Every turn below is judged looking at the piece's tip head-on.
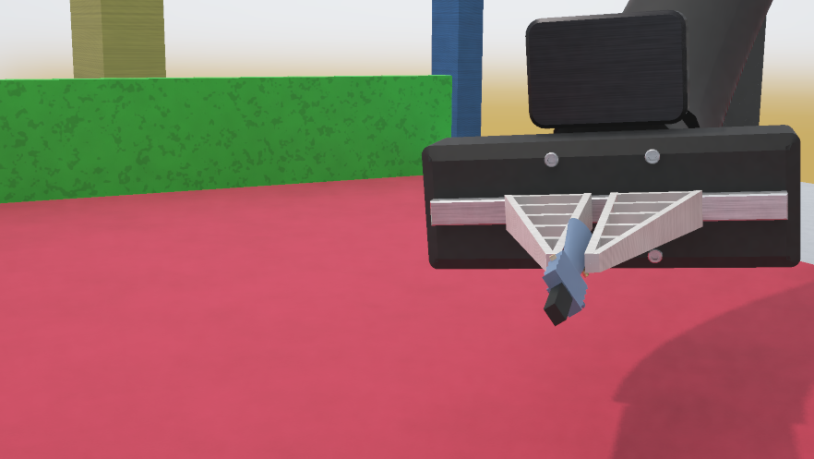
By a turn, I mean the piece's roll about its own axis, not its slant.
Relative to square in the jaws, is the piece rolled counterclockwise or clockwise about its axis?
Counterclockwise
